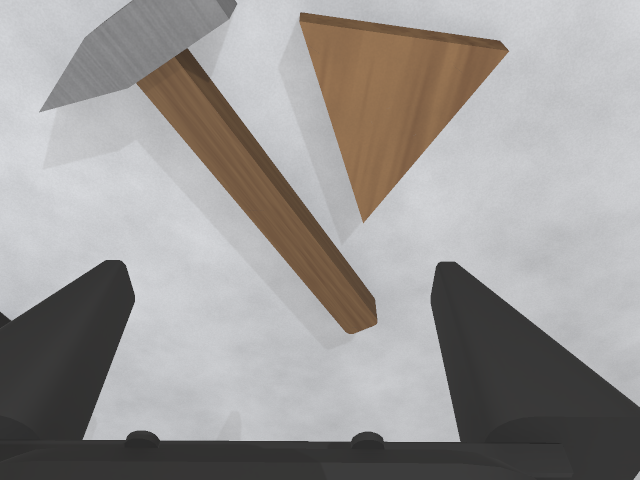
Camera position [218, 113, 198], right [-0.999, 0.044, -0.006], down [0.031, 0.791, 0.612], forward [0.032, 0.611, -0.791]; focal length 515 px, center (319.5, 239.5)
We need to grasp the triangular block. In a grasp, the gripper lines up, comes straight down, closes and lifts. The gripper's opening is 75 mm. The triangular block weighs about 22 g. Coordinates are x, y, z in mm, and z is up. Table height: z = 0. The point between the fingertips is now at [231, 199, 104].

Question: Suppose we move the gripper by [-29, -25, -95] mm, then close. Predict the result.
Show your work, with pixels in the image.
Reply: Open fingertips: [269, 49] and [476, 50]
Their height above the table: 8 mm
Way in: a finger hits the triangular block at [478, 69].
Answer: A finger hits the triangular block on the way in.

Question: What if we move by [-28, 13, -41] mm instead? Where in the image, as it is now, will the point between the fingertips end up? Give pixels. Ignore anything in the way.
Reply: [379, 223]

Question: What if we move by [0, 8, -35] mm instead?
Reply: [291, 223]

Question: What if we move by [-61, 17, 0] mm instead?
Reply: [518, 322]
